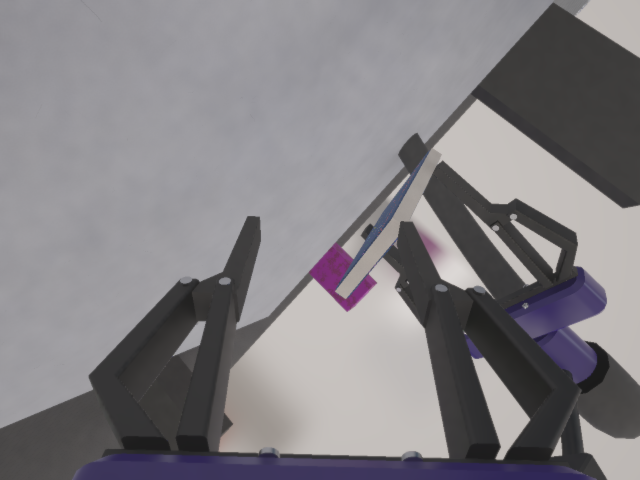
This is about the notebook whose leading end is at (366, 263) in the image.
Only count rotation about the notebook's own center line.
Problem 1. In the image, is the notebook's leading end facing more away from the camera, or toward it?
toward
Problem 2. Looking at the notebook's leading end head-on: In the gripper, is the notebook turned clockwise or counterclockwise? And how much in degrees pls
counterclockwise, 10 degrees
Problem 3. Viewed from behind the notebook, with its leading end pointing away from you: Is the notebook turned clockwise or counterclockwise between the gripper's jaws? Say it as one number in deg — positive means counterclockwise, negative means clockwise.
-10
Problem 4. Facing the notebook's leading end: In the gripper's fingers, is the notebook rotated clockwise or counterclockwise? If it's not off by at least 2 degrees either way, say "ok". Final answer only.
counterclockwise
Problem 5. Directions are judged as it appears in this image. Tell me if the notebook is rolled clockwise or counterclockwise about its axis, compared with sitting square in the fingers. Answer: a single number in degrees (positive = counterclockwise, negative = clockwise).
10
